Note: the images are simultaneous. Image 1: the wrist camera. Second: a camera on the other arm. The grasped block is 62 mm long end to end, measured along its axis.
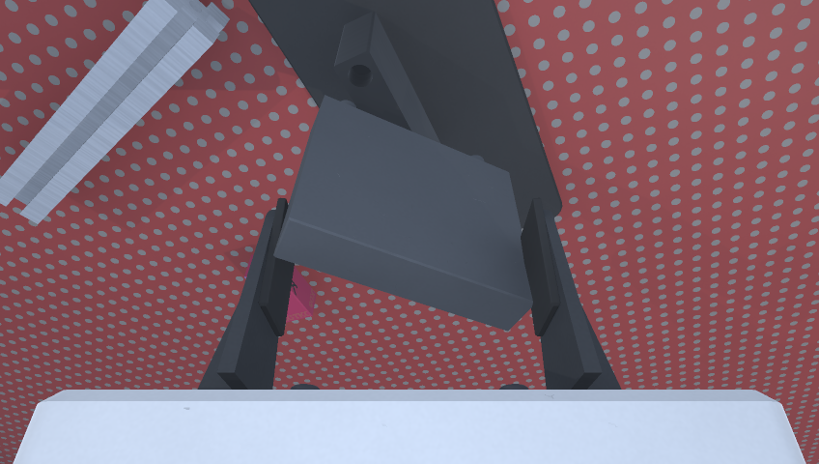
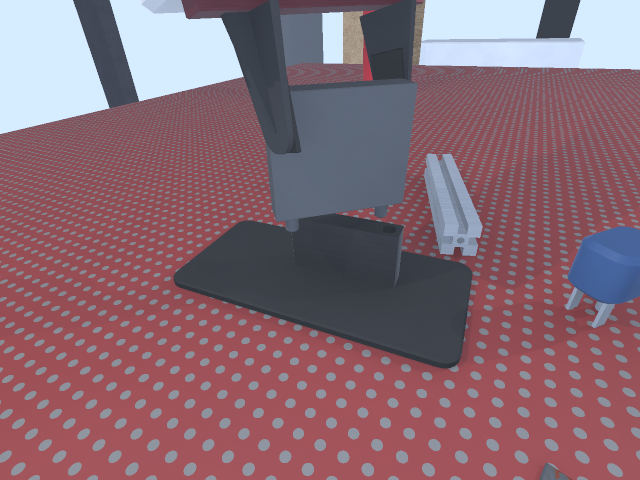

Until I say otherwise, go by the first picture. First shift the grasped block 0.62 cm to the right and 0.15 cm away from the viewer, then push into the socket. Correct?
Not yet. That move goes the wrong way. Twist the grasped block 40 degrees clockwise, as seen from its tail end. Shift the grasped block 0.62 cm to the left and 0.15 cm away from the viewer. Then push it straight in.
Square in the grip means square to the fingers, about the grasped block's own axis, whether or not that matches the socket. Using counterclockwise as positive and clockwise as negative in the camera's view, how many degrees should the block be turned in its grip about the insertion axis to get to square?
+25°
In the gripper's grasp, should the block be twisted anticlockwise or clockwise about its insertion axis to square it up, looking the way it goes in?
Anticlockwise
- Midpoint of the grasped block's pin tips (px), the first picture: (413, 136)
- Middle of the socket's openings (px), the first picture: (393, 135)
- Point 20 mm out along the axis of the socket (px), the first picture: (391, 172)
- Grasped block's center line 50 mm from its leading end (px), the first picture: (410, 246)
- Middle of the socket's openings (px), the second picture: (345, 221)
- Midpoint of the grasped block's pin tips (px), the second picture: (337, 222)
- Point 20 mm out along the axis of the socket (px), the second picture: (345, 184)
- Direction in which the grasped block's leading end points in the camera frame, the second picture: [0.01, 0.84, 0.54]
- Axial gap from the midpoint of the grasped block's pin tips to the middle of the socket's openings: 0.26 cm
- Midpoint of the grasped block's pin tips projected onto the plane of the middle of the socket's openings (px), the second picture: (337, 226)
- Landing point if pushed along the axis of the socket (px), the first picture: (413, 131)
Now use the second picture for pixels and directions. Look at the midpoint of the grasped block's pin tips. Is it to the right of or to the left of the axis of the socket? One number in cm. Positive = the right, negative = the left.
-0.36
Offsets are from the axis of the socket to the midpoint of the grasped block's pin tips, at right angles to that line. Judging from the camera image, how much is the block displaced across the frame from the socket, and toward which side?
3.6 mm toward the left
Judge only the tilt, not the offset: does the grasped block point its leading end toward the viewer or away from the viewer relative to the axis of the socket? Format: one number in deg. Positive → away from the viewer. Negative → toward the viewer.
0
